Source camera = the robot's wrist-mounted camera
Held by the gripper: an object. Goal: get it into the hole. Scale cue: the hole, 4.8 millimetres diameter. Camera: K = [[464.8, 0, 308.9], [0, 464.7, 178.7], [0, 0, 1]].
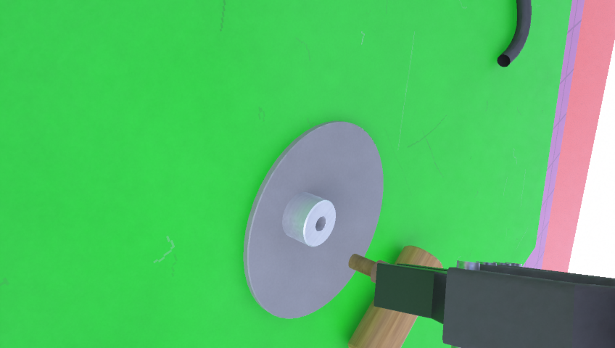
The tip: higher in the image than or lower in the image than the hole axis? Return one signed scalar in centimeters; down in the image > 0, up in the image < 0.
0.6
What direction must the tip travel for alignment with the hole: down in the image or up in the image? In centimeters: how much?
up, 0.6 cm
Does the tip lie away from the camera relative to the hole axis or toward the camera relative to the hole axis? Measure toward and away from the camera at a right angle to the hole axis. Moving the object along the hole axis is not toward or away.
away
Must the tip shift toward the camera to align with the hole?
yes
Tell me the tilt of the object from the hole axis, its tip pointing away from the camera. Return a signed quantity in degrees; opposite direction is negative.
-3
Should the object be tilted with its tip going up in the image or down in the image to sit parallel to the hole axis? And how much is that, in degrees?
up, 2°
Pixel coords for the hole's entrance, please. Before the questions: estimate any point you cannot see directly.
[320, 224]
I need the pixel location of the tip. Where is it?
[352, 260]
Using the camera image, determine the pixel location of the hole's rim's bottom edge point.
[317, 231]
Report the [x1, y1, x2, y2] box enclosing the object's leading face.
[348, 253, 356, 267]
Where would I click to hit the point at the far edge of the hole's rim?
[324, 225]
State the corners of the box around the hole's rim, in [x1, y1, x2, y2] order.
[315, 216, 326, 231]
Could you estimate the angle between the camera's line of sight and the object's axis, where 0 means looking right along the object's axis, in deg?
63°
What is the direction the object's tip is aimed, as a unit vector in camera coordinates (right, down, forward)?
[-0.78, -0.25, 0.58]
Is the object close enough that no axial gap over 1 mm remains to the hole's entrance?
no
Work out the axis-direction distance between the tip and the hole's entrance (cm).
1.3 cm
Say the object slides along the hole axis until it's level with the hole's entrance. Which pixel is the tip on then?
[319, 245]
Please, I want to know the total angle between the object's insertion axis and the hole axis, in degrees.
3°
